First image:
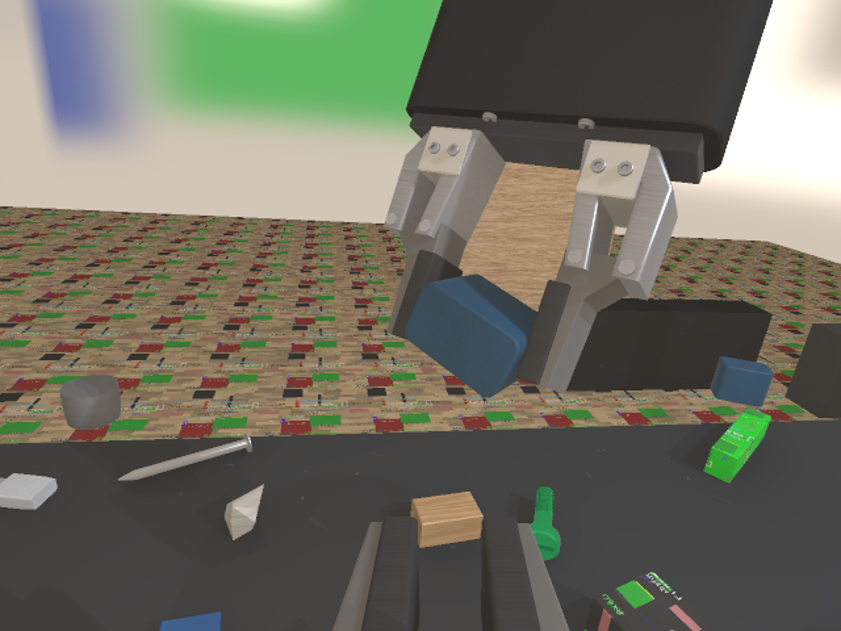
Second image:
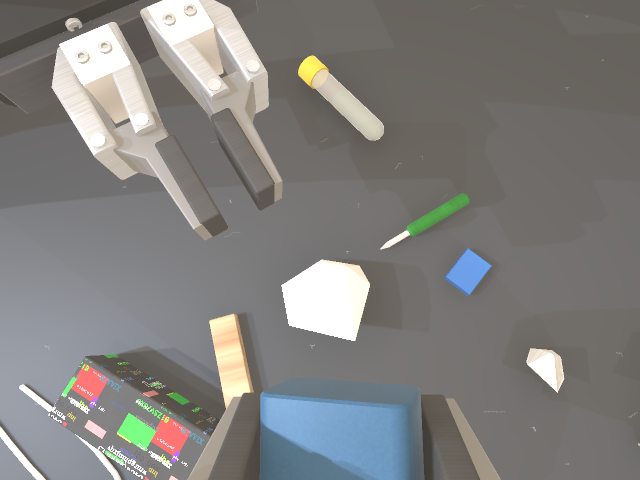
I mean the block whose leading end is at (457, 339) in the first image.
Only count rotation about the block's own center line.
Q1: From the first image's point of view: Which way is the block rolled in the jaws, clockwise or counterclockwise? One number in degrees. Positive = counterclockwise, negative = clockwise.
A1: -18
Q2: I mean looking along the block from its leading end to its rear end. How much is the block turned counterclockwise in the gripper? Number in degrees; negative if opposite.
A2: -18
